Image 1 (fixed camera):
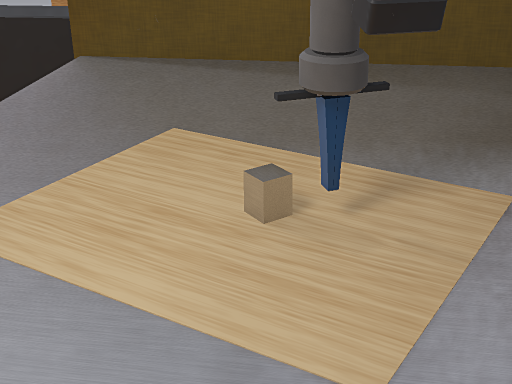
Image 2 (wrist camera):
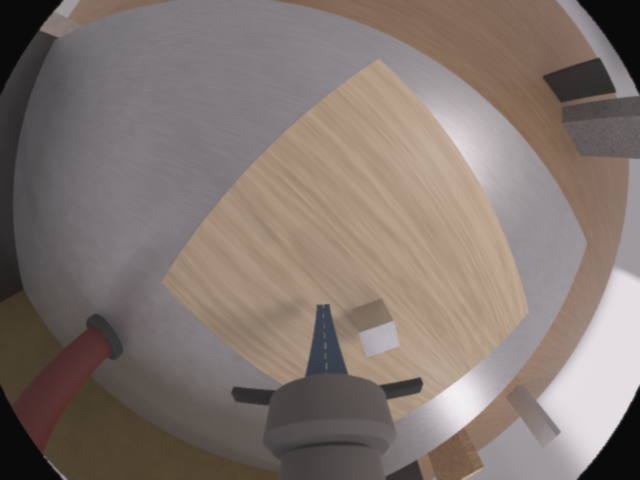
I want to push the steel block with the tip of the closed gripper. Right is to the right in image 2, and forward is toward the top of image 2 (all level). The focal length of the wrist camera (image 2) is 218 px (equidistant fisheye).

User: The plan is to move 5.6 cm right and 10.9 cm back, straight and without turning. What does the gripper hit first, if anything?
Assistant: Nothing

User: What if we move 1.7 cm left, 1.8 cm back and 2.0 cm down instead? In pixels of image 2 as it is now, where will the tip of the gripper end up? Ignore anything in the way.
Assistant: (304, 315)

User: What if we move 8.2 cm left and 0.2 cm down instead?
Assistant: (232, 306)

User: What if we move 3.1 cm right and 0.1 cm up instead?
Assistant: (359, 311)

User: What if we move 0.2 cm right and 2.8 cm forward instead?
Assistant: (325, 281)

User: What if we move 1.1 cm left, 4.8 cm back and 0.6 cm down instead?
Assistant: (311, 348)

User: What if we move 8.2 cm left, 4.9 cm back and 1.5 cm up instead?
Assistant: (235, 359)

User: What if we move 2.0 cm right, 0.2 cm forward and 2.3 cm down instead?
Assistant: (344, 296)
